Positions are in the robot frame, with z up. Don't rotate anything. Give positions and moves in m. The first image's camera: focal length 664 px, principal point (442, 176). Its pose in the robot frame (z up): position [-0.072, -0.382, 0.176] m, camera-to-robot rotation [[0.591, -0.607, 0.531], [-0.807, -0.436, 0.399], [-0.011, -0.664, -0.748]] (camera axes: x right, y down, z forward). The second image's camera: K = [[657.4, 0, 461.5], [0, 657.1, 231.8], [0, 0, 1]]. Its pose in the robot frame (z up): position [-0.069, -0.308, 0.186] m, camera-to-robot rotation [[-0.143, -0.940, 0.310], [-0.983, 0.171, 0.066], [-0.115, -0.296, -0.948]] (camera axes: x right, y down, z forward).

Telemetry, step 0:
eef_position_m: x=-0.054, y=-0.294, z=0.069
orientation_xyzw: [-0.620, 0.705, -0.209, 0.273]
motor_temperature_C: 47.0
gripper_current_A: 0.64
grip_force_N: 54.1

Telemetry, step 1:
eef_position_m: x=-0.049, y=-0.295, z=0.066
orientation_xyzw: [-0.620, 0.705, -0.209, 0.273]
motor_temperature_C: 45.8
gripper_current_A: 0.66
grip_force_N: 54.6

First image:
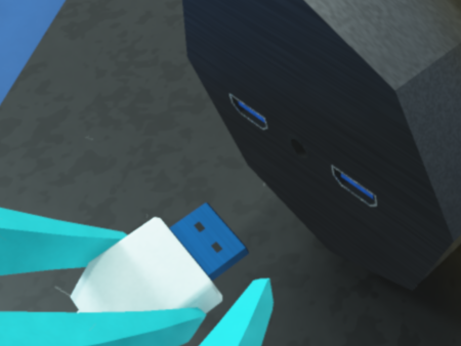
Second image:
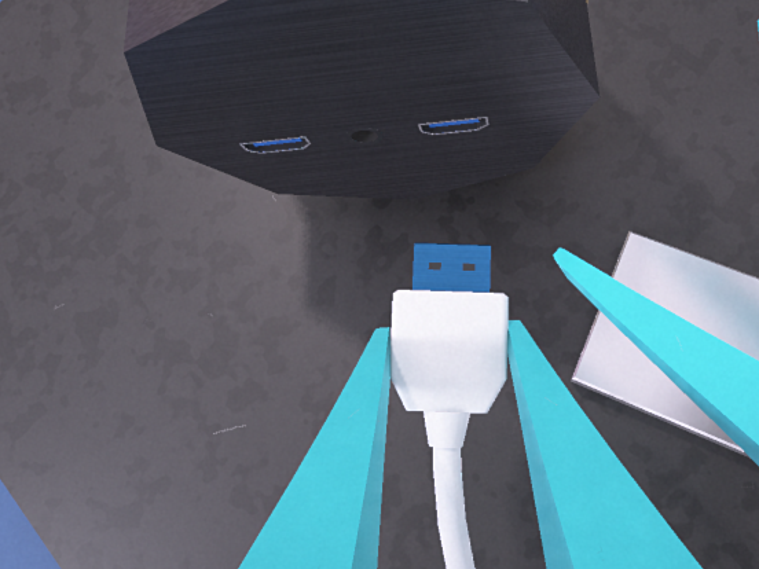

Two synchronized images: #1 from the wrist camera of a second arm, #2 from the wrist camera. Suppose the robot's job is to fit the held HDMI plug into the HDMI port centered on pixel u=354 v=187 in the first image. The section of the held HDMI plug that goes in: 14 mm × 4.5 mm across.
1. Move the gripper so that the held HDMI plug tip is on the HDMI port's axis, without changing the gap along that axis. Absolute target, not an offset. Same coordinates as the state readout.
x=-0.049, y=-0.295, z=0.050

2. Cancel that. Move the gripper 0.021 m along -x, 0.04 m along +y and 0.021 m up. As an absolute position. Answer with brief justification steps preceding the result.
Now at x=-0.049, y=-0.295, z=0.066
Move by x=-0.021, y=0.040, z=0.021
x: -0.049 - 0.021 = -0.070
y: -0.295 + 0.040 = -0.255
z: 0.066 + 0.021 = 0.087
Answer: x=-0.070, y=-0.255, z=0.087

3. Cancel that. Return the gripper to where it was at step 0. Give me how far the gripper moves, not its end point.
x=-0.005, y=0.001, z=0.003
